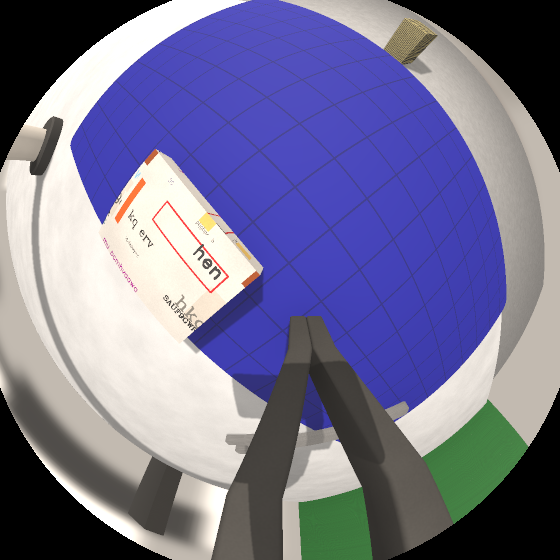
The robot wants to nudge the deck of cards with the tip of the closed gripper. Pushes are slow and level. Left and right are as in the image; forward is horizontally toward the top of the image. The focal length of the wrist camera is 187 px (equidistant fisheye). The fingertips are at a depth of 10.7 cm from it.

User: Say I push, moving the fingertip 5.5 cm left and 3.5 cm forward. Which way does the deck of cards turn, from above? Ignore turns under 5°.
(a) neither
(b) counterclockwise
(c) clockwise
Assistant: a

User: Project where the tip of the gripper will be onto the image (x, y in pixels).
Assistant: (207, 272)

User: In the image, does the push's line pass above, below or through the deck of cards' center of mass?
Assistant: Through it
